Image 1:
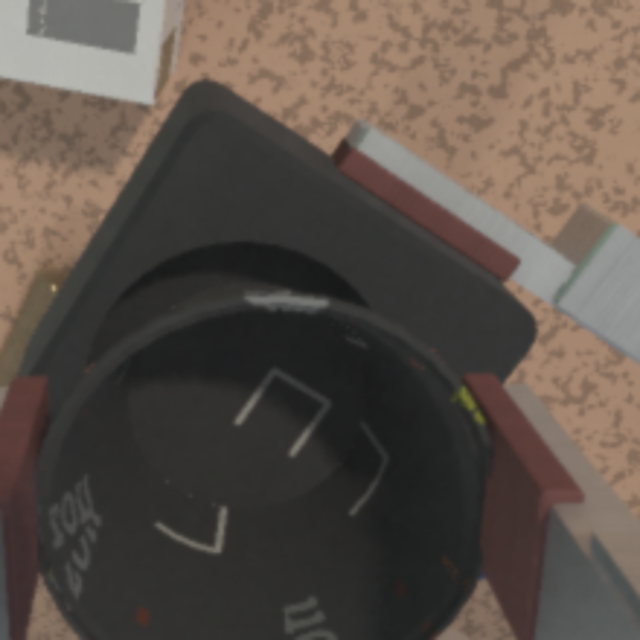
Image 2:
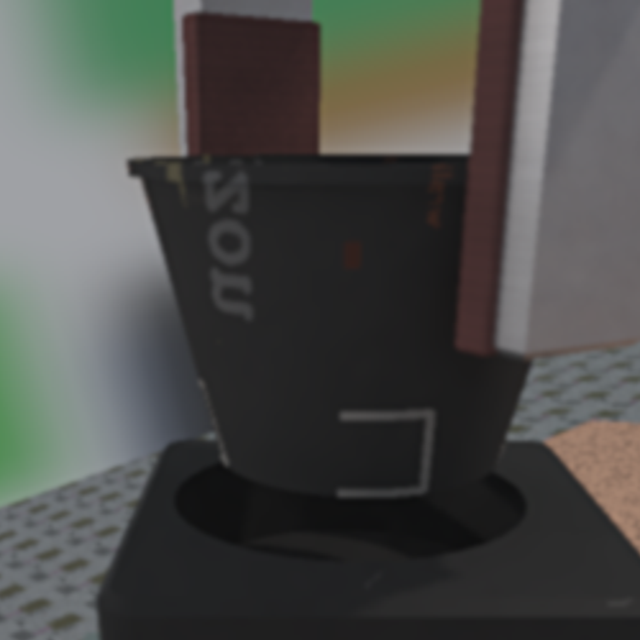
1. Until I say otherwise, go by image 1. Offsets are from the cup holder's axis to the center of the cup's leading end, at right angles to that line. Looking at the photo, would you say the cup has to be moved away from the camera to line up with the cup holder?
Yes

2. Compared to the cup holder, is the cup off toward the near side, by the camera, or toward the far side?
Toward the near side, 0.9 mm.

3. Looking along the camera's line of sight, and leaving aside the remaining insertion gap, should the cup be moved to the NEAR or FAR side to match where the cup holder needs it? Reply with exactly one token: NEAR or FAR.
FAR

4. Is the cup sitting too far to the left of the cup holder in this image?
No

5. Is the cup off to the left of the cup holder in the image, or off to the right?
It's off to the right.
